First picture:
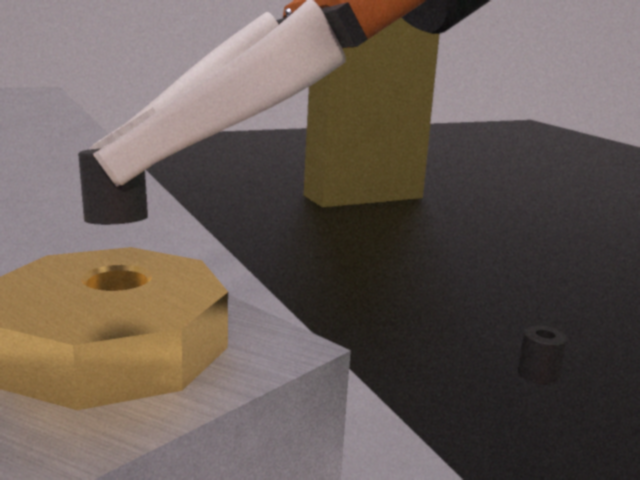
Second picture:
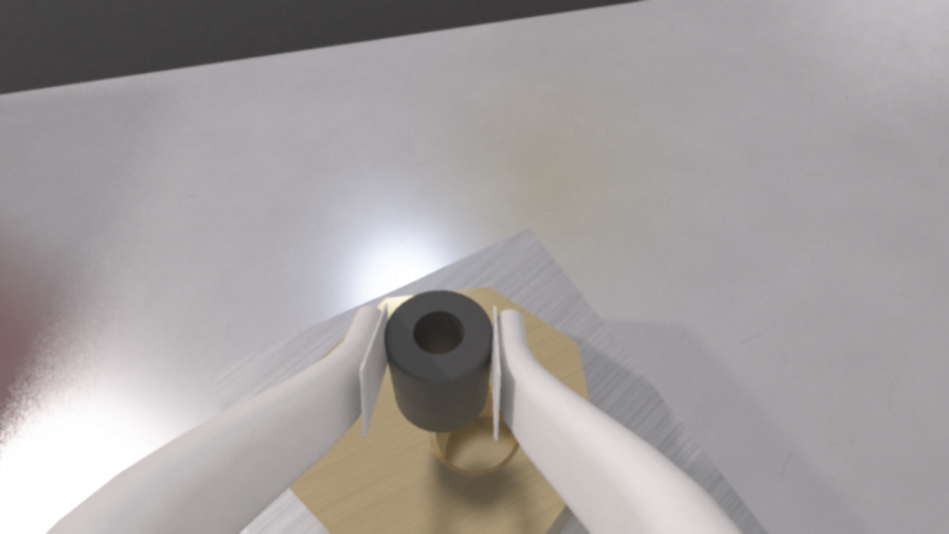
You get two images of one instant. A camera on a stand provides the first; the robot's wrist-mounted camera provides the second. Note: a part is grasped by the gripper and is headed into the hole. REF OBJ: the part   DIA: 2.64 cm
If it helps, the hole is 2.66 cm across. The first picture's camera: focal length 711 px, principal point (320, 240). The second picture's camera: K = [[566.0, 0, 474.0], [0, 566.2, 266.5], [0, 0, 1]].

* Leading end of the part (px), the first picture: (116, 218)
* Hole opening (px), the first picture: (117, 277)
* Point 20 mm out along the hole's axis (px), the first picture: (115, 235)
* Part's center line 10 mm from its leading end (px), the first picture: (114, 195)
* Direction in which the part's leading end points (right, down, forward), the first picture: [0.01, 0.97, 0.23]
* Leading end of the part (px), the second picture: (441, 387)
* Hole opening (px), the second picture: (475, 426)
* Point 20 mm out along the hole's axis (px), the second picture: (469, 400)
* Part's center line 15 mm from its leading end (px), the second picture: (440, 360)
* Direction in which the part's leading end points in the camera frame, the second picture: [-0.02, 0.63, 0.78]
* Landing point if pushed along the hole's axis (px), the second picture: (455, 428)
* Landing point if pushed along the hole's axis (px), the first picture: (119, 282)

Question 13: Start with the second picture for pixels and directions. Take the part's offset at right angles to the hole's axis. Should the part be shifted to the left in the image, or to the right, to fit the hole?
It should be shifted to the right.

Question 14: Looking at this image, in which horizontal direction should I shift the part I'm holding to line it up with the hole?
To the right.

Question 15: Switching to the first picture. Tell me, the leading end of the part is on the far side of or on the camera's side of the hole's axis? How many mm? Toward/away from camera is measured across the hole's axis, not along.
6.5 mm to the camera's side

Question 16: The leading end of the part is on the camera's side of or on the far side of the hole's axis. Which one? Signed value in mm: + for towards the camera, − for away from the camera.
6.5
